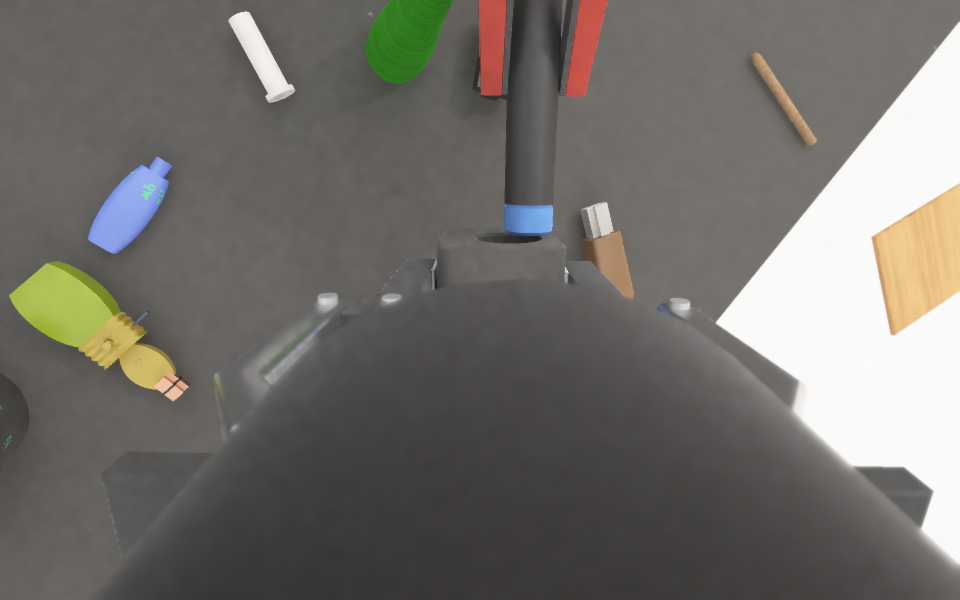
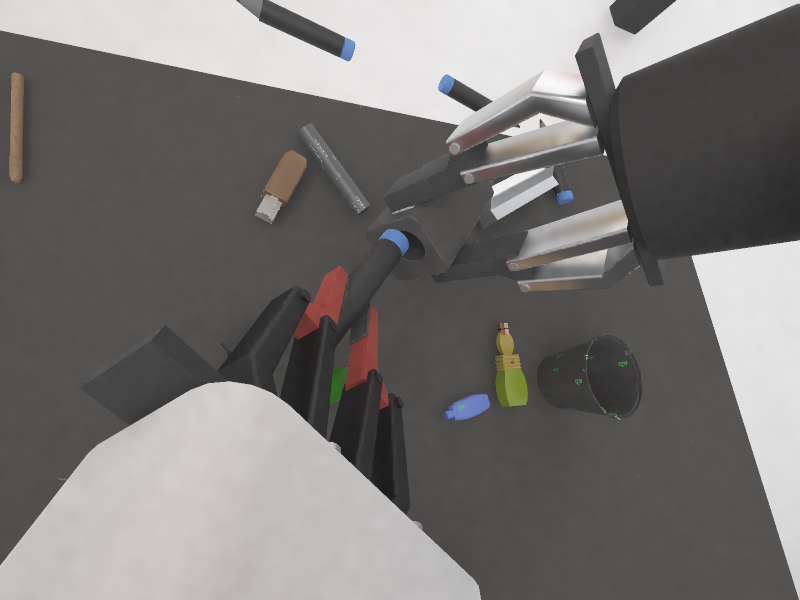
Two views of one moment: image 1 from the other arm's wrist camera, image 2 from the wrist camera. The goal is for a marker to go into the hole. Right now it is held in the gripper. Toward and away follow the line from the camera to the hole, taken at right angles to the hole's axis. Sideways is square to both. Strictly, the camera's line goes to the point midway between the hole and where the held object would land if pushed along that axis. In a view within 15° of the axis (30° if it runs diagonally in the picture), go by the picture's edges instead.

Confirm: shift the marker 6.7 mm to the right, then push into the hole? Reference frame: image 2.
Yes. It's already straight, so go ahead.

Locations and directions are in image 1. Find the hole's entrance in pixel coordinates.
(507, 237)

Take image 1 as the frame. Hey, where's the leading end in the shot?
(527, 232)

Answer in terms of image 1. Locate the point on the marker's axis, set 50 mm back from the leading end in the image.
(533, 64)

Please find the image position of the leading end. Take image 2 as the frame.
(396, 239)

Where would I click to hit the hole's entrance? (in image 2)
(407, 246)

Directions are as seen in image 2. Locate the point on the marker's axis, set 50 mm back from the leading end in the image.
(347, 303)

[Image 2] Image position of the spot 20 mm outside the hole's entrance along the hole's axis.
(389, 270)

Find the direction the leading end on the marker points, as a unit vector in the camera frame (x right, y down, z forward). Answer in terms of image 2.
[0.46, -0.67, 0.57]

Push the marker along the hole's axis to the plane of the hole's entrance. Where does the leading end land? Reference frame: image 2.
(398, 238)

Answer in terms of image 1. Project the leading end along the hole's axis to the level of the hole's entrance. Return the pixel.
(527, 236)

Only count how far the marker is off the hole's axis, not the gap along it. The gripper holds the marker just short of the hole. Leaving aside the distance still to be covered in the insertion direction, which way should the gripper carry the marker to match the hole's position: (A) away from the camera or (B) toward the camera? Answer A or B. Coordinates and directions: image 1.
B

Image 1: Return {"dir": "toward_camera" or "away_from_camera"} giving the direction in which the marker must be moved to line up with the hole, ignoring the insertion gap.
{"dir": "toward_camera"}
